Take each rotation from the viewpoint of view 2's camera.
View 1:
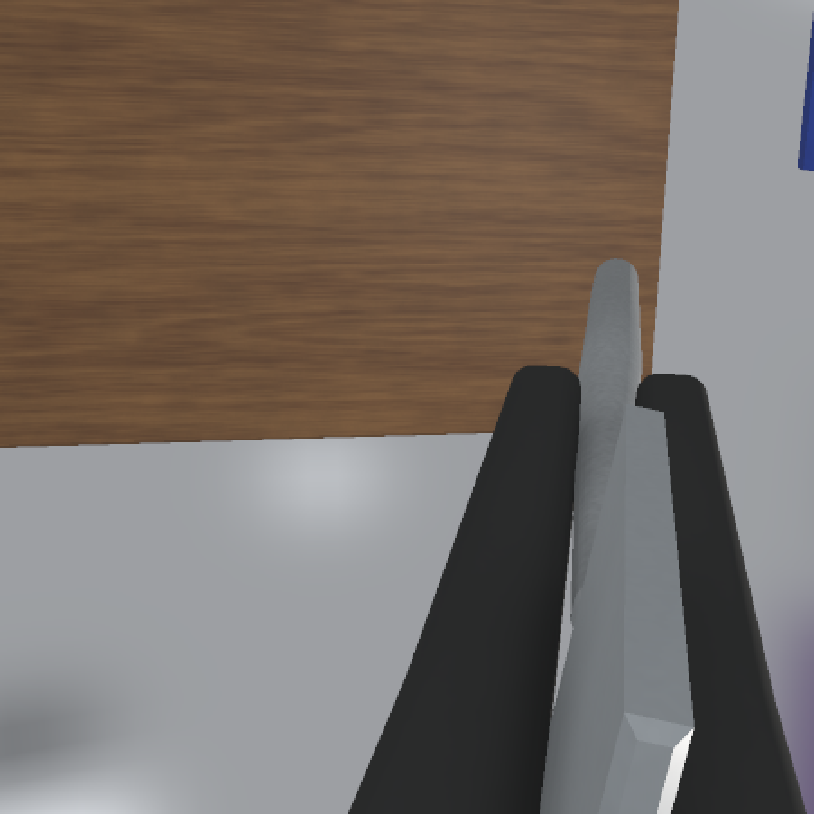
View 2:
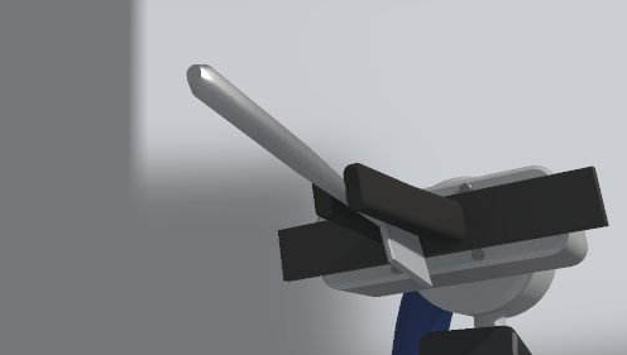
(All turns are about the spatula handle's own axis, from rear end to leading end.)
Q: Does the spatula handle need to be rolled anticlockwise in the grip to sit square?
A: No
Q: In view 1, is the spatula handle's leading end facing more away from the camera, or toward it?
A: Away
